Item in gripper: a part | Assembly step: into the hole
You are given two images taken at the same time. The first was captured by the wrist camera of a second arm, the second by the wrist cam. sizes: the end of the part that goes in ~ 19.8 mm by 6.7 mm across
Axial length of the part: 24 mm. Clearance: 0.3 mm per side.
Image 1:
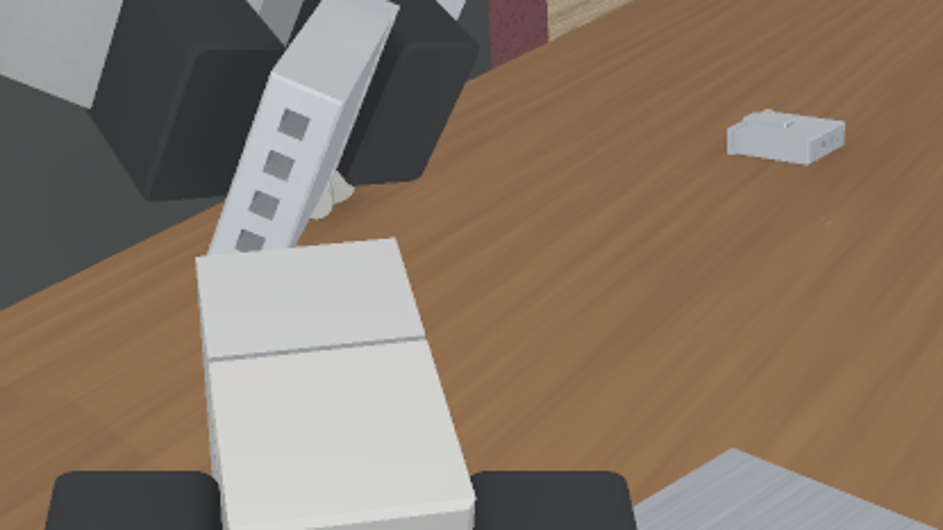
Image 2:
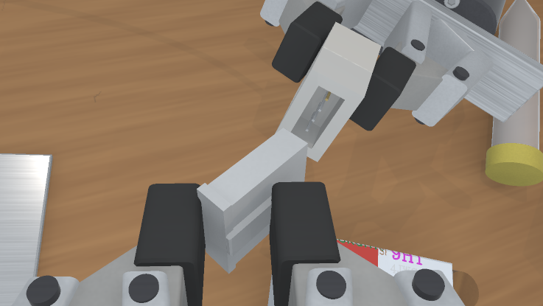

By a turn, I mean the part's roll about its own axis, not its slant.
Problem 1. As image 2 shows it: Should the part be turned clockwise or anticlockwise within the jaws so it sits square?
Clockwise
